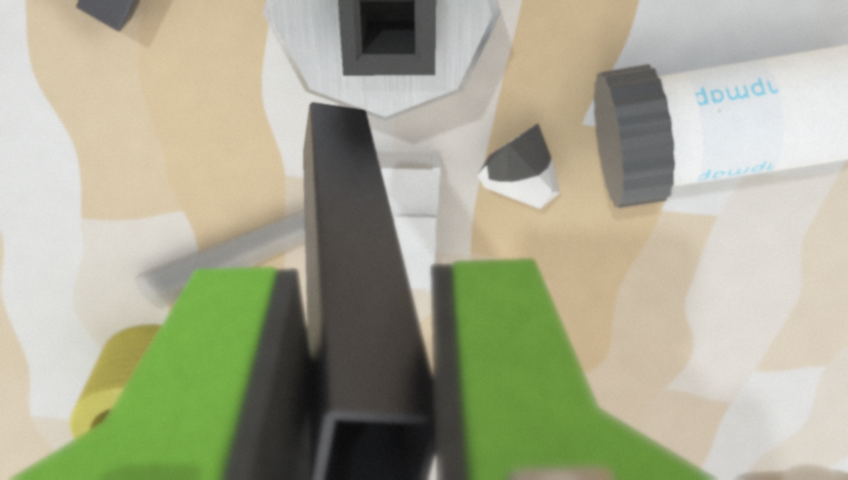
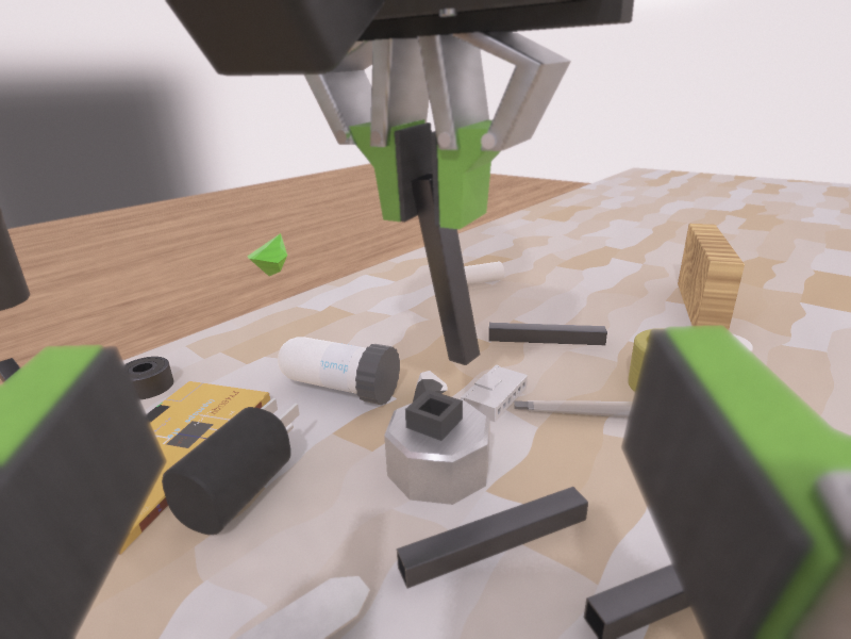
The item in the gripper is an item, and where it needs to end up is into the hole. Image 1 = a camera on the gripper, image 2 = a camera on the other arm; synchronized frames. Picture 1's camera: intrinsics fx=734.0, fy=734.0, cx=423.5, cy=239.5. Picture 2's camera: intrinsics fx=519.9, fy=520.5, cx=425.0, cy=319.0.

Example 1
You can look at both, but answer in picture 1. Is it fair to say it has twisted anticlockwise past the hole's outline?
No
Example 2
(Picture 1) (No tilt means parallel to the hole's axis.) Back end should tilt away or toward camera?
away
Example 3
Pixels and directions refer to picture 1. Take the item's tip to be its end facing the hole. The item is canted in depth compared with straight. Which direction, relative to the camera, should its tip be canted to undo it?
Toward the camera
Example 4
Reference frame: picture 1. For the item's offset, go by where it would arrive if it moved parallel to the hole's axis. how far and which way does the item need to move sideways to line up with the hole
7.1 mm right
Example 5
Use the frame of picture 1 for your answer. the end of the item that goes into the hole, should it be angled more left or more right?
right
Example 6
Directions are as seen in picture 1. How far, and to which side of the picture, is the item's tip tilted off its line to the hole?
7° to the left
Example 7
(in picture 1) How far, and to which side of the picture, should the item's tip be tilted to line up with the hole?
7° to the right
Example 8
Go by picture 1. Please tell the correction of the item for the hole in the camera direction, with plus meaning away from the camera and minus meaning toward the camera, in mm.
-12.1 mm
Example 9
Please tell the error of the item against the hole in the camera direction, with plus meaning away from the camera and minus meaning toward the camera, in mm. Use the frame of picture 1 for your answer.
+12.1 mm
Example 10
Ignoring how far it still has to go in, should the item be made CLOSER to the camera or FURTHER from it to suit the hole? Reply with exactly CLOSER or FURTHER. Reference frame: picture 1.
CLOSER
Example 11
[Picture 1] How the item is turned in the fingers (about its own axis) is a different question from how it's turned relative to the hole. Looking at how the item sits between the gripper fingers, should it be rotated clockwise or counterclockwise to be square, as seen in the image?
Counterclockwise
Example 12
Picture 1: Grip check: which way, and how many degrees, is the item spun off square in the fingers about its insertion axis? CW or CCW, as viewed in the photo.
CW 13°
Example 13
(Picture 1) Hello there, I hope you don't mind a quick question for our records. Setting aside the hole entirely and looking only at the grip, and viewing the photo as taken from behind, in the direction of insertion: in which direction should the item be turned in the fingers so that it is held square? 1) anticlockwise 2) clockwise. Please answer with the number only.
1
